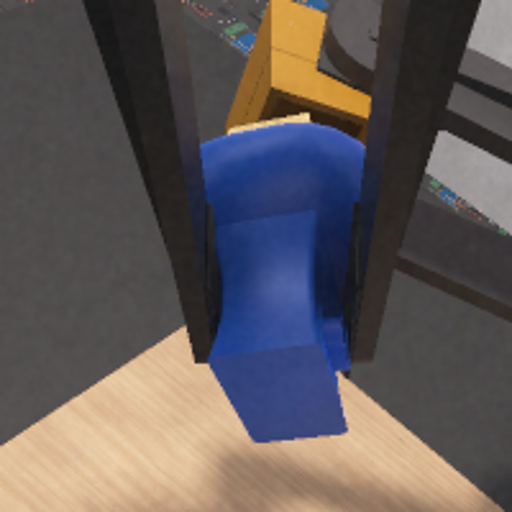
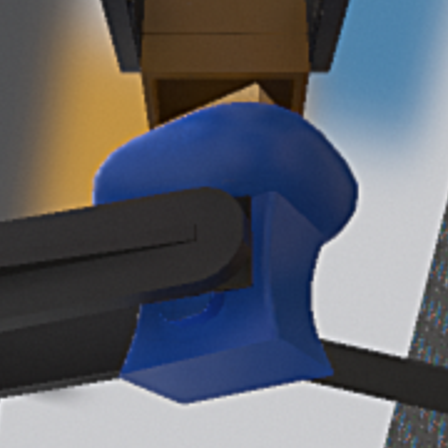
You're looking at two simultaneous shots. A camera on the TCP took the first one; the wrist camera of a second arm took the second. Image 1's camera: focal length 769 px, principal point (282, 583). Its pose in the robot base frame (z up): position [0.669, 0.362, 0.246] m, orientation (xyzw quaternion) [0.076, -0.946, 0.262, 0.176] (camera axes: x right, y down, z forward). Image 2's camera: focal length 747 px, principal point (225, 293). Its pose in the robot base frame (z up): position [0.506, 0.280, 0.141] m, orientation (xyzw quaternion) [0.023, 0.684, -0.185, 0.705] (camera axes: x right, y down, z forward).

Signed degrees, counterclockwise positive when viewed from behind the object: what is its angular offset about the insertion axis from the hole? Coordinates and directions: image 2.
+33
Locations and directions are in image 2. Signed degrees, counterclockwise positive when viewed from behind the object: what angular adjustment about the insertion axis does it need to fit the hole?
-33
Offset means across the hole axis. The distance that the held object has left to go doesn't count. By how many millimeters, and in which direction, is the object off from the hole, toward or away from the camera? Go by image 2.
3 mm away from the camera
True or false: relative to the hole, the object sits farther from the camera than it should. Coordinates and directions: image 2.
True
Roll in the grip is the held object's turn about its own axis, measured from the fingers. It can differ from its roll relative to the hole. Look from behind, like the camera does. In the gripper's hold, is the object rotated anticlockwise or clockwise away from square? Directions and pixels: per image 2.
It's rotated anticlockwise by 13 degrees.
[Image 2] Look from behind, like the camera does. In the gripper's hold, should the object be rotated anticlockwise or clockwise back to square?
It should be rotated clockwise by 13 degrees.
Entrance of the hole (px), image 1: (296, 167)
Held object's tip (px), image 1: (282, 168)
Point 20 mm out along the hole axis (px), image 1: (297, 247)
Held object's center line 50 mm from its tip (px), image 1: (283, 381)
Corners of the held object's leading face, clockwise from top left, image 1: (230, 128), (307, 112), (328, 205), (261, 216)
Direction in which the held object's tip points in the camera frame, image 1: [0.00, -0.96, 0.28]
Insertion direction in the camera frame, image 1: [0.00, -0.96, 0.28]
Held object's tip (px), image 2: (225, 126)
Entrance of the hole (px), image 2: (225, 111)
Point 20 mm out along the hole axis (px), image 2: (225, 195)
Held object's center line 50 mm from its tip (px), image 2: (225, 354)
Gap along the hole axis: 1 mm
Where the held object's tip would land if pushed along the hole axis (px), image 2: (225, 121)
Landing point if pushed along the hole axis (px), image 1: (282, 163)
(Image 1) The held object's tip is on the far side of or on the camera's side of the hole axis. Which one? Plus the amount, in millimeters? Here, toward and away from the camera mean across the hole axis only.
Camera's side, 1 mm
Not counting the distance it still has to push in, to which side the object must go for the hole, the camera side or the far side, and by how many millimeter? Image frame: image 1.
To the far side, 1 mm.
